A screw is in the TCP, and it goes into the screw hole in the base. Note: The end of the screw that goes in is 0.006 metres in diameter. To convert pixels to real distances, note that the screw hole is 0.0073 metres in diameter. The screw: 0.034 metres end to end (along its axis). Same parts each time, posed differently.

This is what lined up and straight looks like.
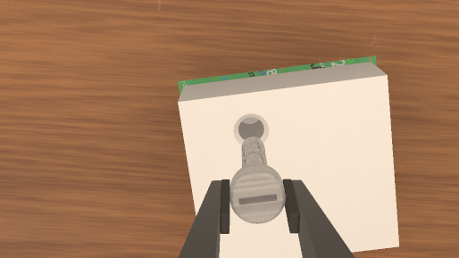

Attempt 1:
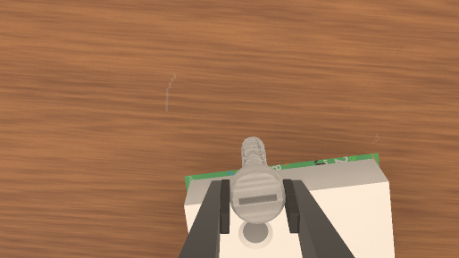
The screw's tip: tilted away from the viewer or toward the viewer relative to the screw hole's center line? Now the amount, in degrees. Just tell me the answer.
1° toward

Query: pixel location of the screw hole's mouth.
(255, 233)

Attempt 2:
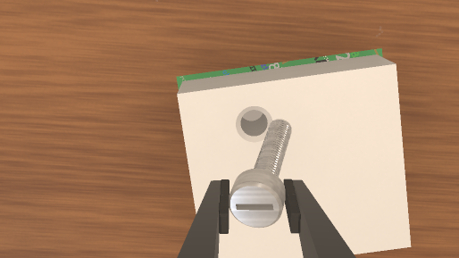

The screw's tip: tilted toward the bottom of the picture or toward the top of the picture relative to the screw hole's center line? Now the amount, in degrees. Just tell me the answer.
15° up

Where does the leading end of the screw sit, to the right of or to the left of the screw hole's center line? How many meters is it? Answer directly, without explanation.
0.0062 m right

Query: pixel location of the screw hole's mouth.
(254, 124)

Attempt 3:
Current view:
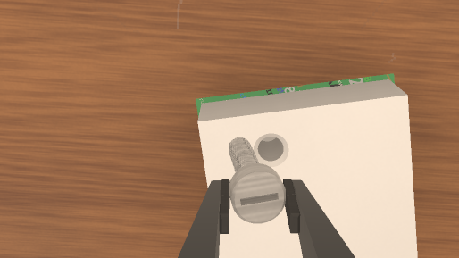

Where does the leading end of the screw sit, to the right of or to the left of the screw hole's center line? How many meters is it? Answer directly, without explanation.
0.0083 m left

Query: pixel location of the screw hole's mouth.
(271, 150)

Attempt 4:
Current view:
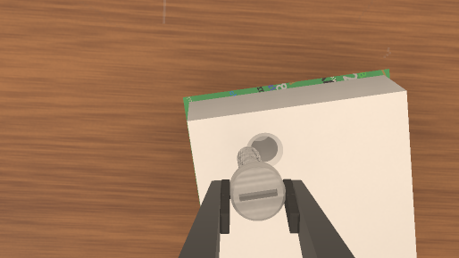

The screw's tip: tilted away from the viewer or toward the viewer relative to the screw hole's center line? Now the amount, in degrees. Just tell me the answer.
6° away

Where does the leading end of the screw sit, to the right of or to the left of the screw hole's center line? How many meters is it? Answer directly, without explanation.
0.0046 m left

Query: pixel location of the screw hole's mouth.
(264, 150)

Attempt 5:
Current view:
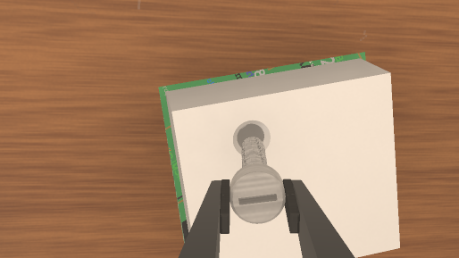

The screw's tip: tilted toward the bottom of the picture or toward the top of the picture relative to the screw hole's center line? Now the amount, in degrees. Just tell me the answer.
1° down

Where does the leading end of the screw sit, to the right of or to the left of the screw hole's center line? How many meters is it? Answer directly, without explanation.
0.0000 m

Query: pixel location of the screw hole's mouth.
(251, 138)

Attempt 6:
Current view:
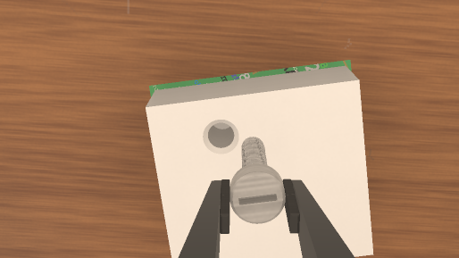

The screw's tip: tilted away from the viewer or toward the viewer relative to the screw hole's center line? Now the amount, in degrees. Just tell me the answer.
0°

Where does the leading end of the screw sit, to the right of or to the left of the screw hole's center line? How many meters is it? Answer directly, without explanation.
0.0084 m right

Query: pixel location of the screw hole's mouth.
(220, 136)

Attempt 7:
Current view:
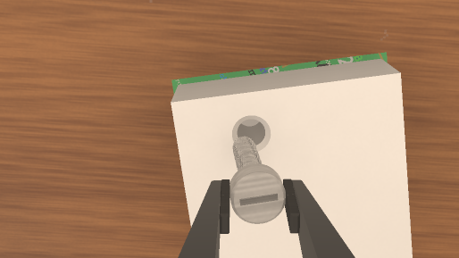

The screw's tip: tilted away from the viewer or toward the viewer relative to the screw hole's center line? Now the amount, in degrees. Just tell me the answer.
1° toward

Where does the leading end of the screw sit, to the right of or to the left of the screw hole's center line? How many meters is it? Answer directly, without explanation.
0.0021 m left

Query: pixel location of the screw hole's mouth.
(251, 134)
